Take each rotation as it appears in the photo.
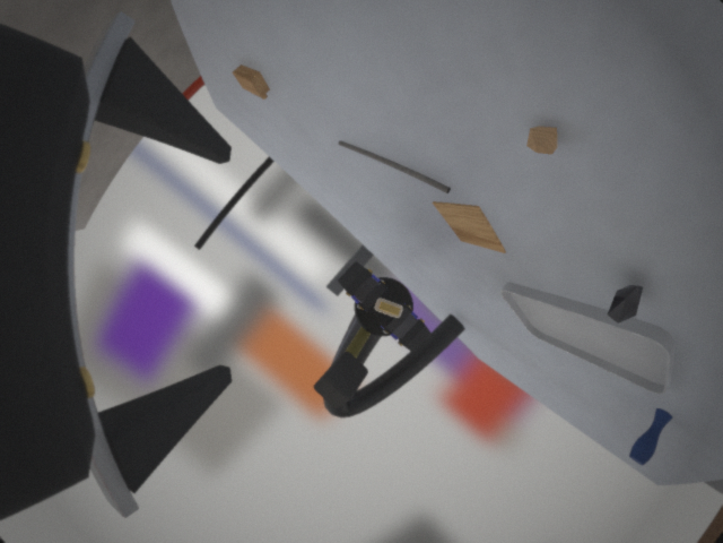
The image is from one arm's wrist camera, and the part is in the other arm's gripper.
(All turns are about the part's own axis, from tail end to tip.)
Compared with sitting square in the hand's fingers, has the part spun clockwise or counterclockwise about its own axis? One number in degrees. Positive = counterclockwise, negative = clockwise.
+23.2
